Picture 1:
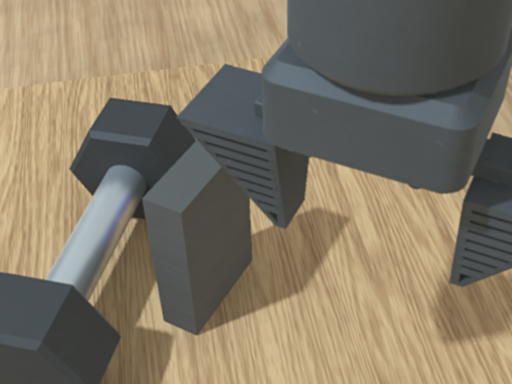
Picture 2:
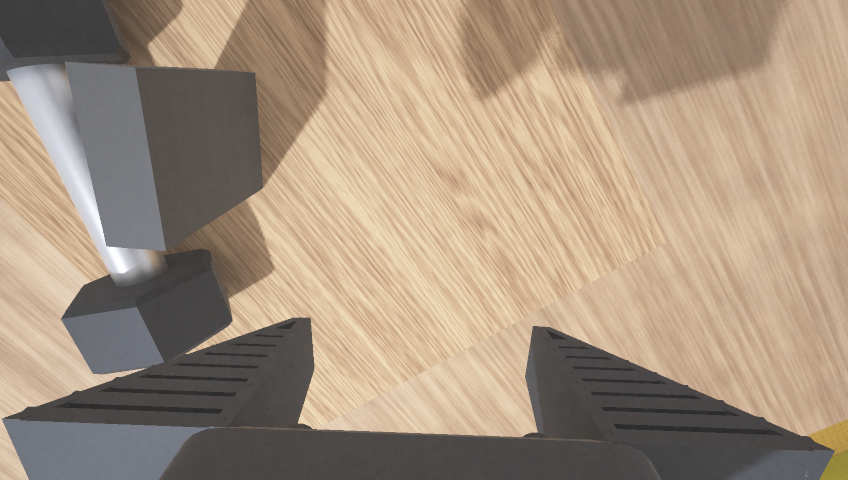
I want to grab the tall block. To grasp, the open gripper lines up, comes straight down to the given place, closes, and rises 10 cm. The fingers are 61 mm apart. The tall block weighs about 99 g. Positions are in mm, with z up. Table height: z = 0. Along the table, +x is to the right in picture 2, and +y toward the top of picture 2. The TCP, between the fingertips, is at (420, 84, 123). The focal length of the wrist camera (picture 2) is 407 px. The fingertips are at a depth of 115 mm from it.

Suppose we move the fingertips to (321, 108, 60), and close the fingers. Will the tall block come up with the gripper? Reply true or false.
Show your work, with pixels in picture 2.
Open fingertips: (107, 198) and (256, 204)
Their height above the table: 60 mm
Way in: clear.
The fingers overlap it by 29 mm from their tips.
Width at the pads: 21 mm
Once gripped, the pads press on it head-on.
Weight: about 99 g
Center of mass: (193, 144), 22 mm horizontally from the middle of where it's gripped
The pads can hold that.
Answer: true

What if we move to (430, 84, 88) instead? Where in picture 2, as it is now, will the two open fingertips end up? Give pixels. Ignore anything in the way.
(367, 285) and (536, 292)

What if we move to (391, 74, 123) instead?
(215, 370) and (424, 378)
